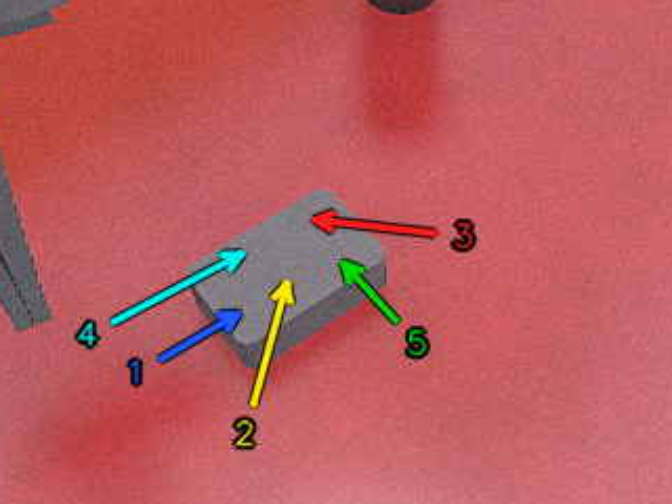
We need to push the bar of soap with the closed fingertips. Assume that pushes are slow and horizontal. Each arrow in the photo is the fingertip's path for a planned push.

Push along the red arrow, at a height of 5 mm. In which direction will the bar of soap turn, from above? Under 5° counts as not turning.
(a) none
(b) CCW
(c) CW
b
